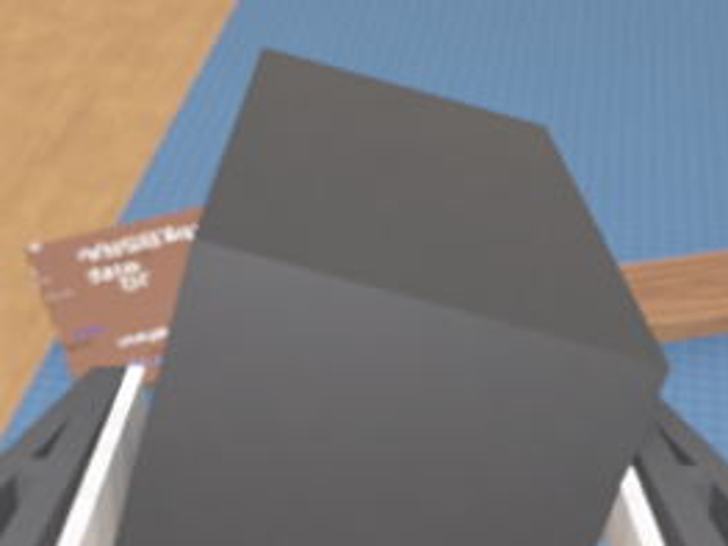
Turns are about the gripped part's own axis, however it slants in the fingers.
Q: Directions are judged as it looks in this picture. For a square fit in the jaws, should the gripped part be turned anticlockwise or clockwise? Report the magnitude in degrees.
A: 15.8 degrees anticlockwise
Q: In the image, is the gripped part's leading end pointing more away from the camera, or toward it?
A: Away
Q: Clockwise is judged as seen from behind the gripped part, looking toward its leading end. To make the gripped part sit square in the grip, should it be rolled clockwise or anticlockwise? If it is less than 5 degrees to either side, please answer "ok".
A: Anticlockwise
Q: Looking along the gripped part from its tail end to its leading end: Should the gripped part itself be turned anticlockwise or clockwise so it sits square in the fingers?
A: Anticlockwise
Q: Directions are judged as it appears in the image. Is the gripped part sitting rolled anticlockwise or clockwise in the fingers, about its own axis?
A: Clockwise
